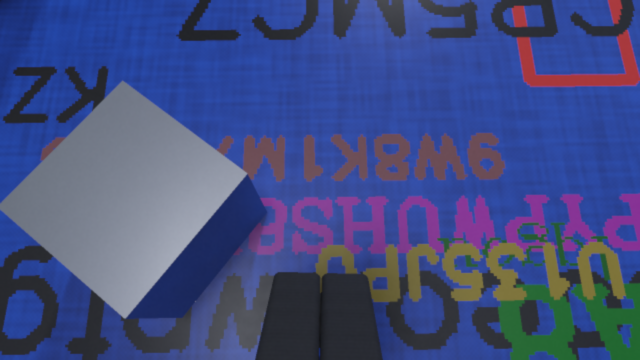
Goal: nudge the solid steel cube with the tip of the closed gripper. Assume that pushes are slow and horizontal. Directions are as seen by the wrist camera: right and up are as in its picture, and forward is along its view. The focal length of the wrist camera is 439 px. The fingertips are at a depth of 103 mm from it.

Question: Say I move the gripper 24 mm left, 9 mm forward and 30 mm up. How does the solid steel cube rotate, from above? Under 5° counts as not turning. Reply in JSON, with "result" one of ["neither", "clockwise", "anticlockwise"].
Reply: {"result": "anticlockwise"}
